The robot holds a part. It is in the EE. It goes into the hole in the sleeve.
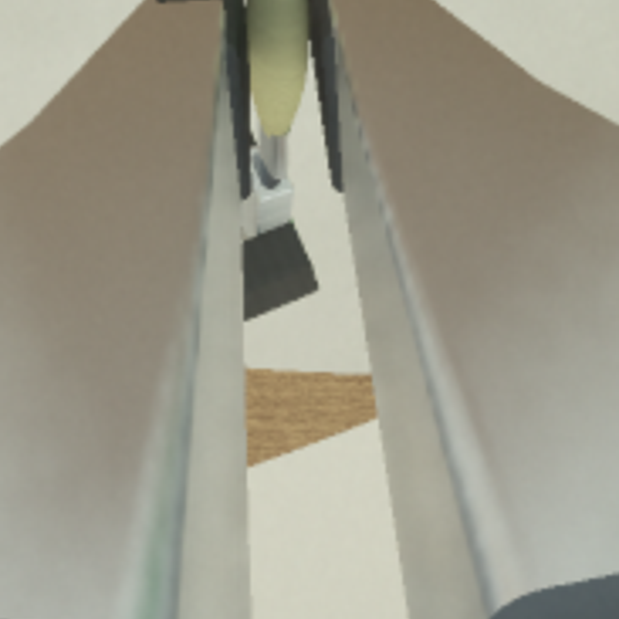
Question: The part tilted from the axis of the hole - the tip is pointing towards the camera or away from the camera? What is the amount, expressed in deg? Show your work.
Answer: If it were straight, the part would be seen about 27° from end-on
It's seen about 24° from end-on
Its tail end leans 27 - 24 = 3° towards the camera, so its tip points away from the camera
Answer: 3° away
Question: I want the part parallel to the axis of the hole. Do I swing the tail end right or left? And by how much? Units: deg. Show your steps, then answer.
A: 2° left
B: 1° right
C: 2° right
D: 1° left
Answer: Tip at [273, 162]
30 mm back along its center line: [275, 75]
If it were straight, that would be at [283, 65]
The difference has a component of 7.0 px left
At about 7.19 px/mm, that's 7.0 / 7.19 = 1.0 mm
Its tail end leans asin(1.0 / 30) = 2° that way, so its tip points right
Answer: C
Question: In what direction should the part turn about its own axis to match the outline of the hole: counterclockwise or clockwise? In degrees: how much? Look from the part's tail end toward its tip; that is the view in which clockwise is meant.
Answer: 5° clockwise
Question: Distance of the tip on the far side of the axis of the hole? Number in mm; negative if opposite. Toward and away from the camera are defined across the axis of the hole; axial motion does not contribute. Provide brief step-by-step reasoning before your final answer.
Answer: Tip at [273, 162], hole at [265, 170]
Gap along the axis ≈ 3.3 mm
Pushed straight in, it lands at [272, 170]
Its miss has a component of 0.1 px towards the camera
Scale that way ≈ 5.27 px/mm
Offset = 0.1 / 5.27 = 0.0 mm
Answer: 0.0
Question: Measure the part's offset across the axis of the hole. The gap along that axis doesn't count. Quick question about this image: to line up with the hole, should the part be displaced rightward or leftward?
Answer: It should be displaced leftward.
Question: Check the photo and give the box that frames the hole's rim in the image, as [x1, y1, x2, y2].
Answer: [251, 151, 280, 188]
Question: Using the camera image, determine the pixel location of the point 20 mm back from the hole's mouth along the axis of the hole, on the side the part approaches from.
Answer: [271, 111]
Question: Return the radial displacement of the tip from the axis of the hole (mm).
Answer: 1.1
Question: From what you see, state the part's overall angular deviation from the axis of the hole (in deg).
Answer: 4
